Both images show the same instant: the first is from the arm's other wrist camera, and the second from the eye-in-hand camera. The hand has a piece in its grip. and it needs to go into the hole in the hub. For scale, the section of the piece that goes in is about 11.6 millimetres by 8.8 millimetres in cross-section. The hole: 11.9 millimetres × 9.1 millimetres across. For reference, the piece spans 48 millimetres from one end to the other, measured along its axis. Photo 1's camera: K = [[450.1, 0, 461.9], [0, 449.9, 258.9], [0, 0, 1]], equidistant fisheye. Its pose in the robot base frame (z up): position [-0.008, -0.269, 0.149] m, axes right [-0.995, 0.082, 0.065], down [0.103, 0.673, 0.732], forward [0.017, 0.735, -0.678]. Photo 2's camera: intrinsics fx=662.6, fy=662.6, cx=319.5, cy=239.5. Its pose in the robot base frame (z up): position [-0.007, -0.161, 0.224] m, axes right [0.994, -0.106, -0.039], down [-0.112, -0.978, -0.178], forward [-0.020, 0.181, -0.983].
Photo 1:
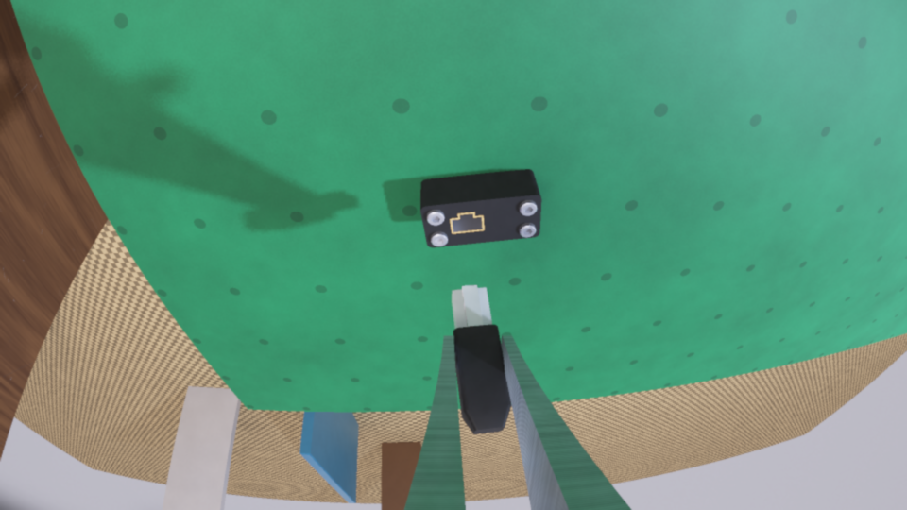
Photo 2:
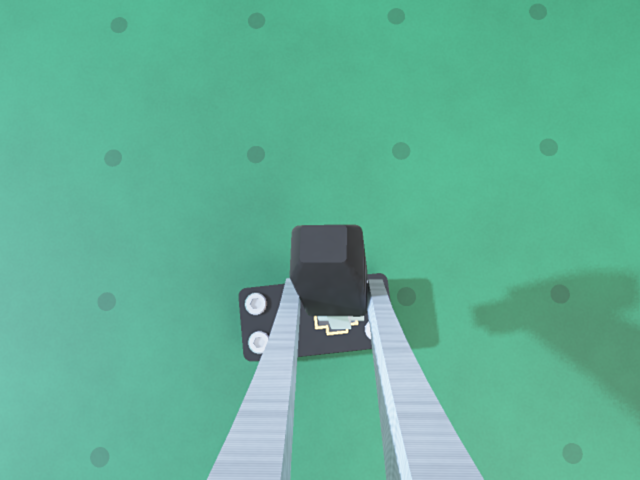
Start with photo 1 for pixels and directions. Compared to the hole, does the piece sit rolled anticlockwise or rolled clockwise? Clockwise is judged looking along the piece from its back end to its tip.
Clockwise
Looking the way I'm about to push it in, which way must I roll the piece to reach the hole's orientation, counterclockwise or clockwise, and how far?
Counterclockwise, 7°.
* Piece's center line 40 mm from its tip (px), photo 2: (327, 256)
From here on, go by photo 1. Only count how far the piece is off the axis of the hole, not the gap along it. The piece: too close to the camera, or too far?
Too close
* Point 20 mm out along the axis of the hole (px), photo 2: (334, 308)
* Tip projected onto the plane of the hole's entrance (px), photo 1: (461, 222)
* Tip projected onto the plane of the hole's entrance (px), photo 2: (342, 316)
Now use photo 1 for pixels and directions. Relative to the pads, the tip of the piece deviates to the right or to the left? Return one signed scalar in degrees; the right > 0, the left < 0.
-6
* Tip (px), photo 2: (341, 308)
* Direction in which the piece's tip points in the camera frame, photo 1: [-0.12, -0.84, 0.53]
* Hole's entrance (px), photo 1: (467, 224)
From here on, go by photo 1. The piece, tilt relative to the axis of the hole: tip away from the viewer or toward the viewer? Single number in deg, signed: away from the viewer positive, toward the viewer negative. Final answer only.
-11
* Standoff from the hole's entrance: 35.5 mm
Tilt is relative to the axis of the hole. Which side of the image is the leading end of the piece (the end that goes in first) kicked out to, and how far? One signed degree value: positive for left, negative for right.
3°
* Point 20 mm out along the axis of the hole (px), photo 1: (471, 261)
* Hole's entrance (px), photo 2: (335, 313)
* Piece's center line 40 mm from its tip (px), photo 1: (485, 406)
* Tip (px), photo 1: (468, 292)
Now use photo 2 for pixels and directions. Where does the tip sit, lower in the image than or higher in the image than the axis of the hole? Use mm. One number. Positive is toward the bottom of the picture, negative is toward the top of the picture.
1.1
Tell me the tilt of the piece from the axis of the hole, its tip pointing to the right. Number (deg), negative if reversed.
4
